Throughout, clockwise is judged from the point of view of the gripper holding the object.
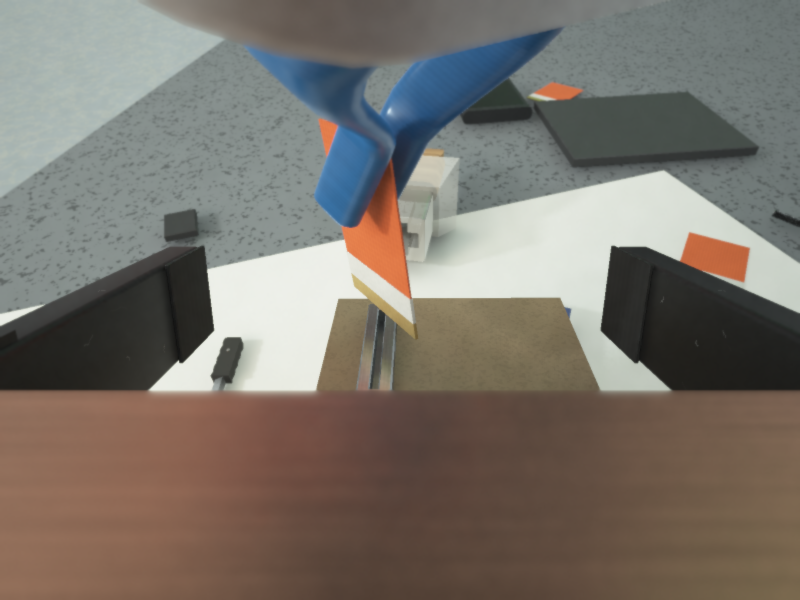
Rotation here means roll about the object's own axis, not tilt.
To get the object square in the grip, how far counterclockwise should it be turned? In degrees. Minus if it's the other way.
21
